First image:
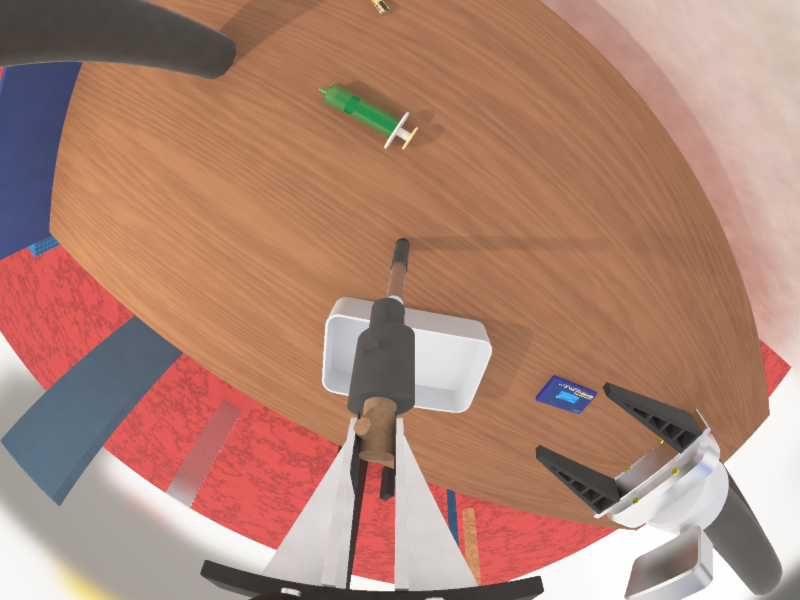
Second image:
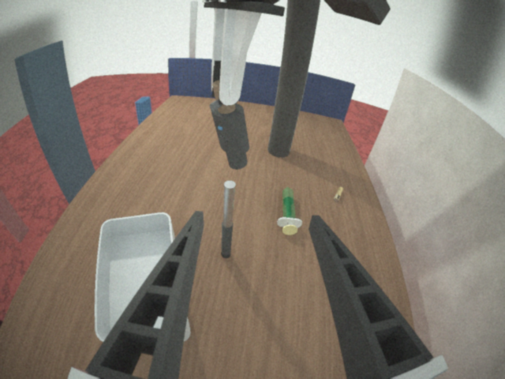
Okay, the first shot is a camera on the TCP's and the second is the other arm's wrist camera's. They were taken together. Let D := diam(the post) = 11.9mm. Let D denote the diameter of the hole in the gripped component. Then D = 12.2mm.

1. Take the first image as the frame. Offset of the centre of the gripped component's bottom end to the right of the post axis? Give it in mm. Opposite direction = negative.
-2.7
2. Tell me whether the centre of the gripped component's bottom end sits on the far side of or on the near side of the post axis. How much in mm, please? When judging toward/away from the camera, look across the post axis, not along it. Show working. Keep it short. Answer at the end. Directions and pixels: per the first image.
The first image: leading end at [388, 309], post at [393, 303]
The second image: leading end at [238, 163], post at [229, 184]
Let g be the gap along the axis, d the offset away from the first image's camera, and s the offset to the right in the first image
s ≈ -2.7 mm
In the first image it looks 3.9 mm out along the axis: 0.45 g + 0.9 d + 0.01 s = 3.9
In the second image it looks 21.8 mm out along the axis: 0.74 g - 0.2 d - 0.64 s = 21.8
Solving: g = 24.9 mm, d = -8.1 mm
So: near side, 8.1 mm
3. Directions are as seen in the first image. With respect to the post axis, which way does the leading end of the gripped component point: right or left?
left
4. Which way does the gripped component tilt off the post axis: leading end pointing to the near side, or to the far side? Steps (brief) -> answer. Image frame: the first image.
Leading end at [388, 309]
50 mm back along its center line: [382, 382]
If it were straight, that would be at [379, 362]
The difference has a component of 21.6 px to the far side
At about 1.72 px/mm, that's 21.6 / 1.72 = 12.6 mm
Its rear end leans asin(12.6 / 50) = 15° that way, so its leading end points to the near side
So: near side
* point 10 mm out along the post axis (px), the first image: [392, 310]
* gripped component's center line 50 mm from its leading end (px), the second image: [229, 121]
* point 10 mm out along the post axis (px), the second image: [230, 177]
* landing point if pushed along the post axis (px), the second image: [236, 181]
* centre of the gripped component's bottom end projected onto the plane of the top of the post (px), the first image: [391, 292]
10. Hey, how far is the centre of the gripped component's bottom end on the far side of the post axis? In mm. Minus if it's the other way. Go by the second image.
5.1
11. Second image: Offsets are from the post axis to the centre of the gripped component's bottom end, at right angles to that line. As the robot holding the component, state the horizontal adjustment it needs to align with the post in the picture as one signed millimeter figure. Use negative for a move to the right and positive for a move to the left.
+6.7 mm
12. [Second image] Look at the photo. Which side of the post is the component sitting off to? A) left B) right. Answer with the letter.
B
